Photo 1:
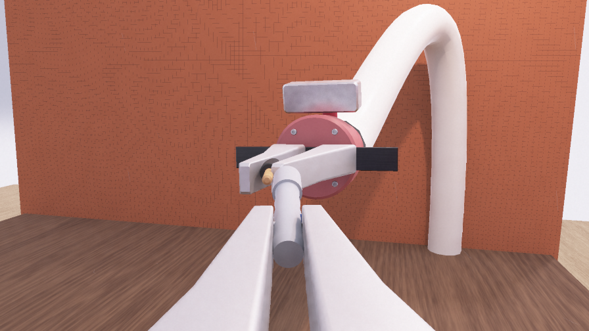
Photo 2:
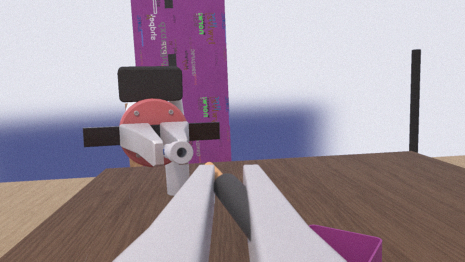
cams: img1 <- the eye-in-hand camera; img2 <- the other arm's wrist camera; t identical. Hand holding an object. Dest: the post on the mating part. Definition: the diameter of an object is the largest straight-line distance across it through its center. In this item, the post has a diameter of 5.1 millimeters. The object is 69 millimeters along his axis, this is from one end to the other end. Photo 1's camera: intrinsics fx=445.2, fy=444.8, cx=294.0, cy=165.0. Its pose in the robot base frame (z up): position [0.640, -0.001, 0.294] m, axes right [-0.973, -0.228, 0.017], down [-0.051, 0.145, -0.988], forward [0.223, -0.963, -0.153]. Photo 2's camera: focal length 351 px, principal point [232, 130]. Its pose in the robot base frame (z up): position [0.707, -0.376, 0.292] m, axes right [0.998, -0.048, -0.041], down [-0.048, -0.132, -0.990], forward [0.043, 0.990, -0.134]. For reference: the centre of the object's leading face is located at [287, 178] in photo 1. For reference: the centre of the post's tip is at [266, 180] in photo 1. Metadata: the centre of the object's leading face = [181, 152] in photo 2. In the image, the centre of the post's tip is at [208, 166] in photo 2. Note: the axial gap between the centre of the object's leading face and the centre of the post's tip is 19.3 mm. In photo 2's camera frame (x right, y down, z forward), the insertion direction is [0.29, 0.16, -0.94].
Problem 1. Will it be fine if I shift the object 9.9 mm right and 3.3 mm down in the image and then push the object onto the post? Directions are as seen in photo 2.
Not yet. Tilt the object's tail end 12 deg up in the image, pivoting on its leading end. Then make that move, and slide it straight on.
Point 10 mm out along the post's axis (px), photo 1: [266, 183]
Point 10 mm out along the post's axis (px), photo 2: [204, 161]
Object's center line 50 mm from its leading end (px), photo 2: [170, 151]
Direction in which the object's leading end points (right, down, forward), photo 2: [0.29, -0.04, -0.96]
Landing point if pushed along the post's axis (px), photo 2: [188, 161]
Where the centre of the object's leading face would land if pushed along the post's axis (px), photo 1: [286, 173]
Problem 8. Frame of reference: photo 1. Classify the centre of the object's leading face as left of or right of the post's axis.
Right
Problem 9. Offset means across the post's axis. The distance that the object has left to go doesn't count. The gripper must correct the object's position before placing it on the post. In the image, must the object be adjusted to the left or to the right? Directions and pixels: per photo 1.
To the left
